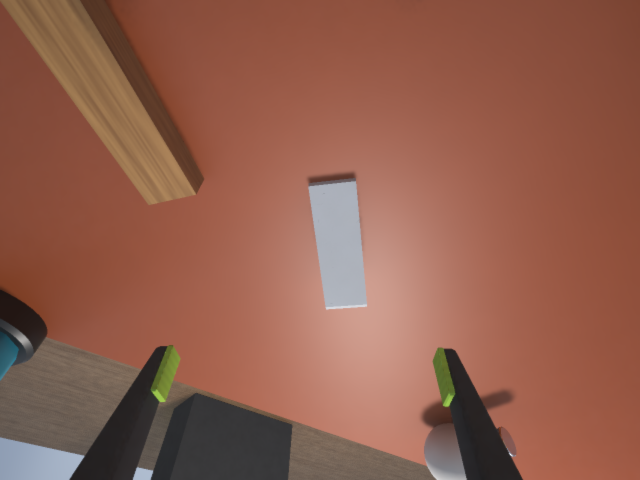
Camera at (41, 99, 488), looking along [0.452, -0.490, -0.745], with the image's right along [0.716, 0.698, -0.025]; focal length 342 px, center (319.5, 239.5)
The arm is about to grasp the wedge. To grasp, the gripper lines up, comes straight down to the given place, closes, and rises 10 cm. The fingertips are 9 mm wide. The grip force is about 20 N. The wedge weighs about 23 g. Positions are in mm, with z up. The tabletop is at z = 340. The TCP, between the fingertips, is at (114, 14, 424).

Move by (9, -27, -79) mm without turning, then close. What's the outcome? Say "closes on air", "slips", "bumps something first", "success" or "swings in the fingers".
success

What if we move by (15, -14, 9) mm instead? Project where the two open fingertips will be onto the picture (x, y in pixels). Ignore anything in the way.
(187, 401) and (430, 404)

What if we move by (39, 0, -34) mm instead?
(273, 317) and (464, 319)
